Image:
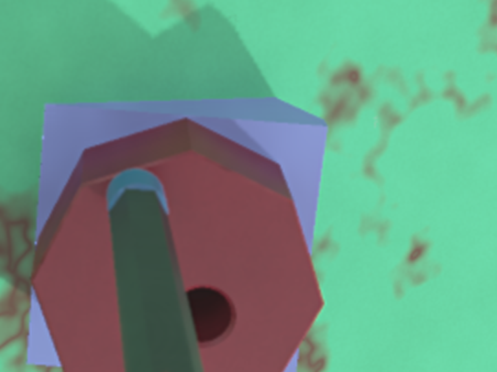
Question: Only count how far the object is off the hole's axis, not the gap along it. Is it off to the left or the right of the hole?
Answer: left
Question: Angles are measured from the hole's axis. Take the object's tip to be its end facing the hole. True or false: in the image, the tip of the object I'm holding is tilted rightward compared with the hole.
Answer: False
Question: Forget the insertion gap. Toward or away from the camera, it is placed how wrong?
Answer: Too much toward the camera
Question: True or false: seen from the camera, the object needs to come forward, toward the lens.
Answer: False
